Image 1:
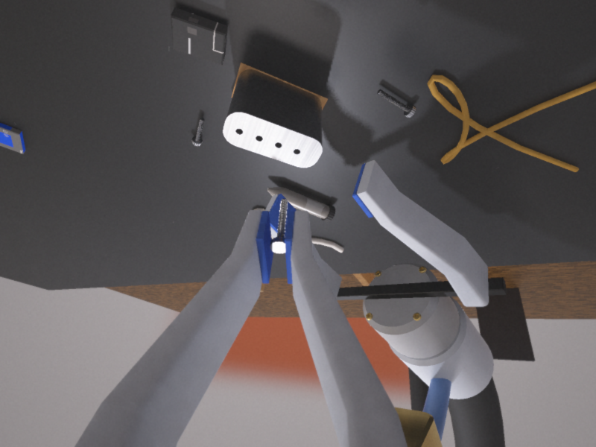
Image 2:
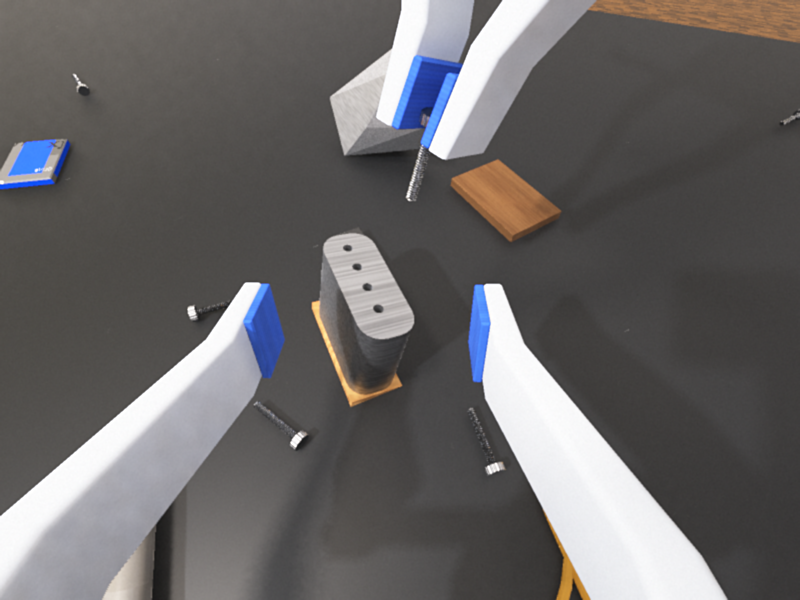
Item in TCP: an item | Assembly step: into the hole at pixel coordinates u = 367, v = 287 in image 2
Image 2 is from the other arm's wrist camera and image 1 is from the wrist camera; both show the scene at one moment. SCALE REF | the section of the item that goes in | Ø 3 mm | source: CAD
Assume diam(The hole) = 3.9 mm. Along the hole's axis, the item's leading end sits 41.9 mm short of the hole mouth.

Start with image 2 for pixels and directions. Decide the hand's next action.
Tilt the item's back end 3 deg toward the camera, pivoting on its tip. Shift the item 7.3 mm left. Then guide it straight in.
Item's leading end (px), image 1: (284, 200)
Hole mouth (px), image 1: (278, 145)
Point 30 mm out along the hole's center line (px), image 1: (273, 187)
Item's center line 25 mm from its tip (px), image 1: (279, 247)
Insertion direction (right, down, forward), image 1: [0.03, -0.80, 0.60]
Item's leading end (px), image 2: (411, 198)
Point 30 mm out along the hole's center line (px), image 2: (380, 224)
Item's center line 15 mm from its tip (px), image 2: (424, 151)
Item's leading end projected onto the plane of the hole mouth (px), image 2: (387, 291)
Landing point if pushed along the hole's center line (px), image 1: (289, 138)

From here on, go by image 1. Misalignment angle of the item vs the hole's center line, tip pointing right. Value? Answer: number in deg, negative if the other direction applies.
1

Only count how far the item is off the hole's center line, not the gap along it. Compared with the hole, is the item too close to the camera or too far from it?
Too close

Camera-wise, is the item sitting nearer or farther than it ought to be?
nearer

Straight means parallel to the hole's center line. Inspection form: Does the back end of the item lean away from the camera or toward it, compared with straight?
The back end leans 3° toward the camera.
